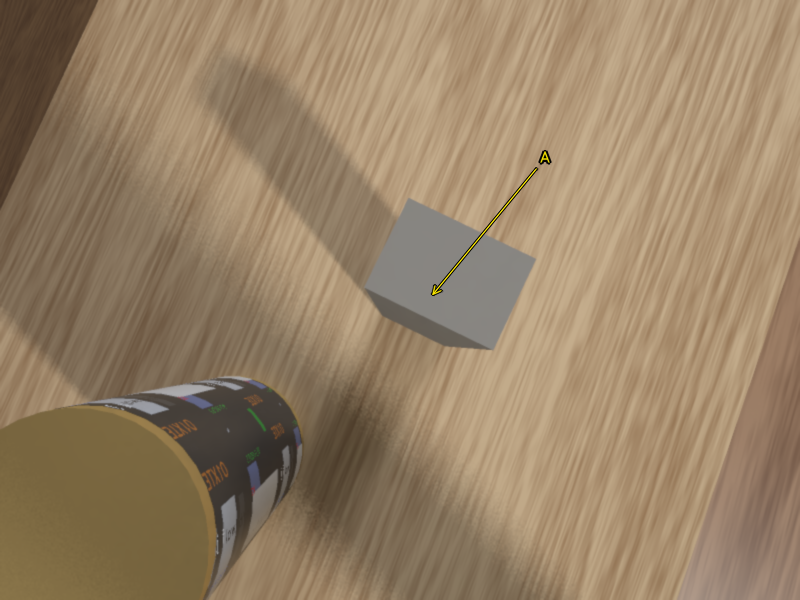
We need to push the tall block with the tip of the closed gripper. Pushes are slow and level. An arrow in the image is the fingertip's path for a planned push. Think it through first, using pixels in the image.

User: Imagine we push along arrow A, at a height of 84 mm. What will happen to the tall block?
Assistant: Center of mass: [432, 297]
Path: [536, 168] to [433, 294]
The push is 84 mm up, and the edge of the base is 12 mm past the center of mass.
Tipping takes table friction over about 0.1, and most tables have more.
Answer: It starts to tip over.
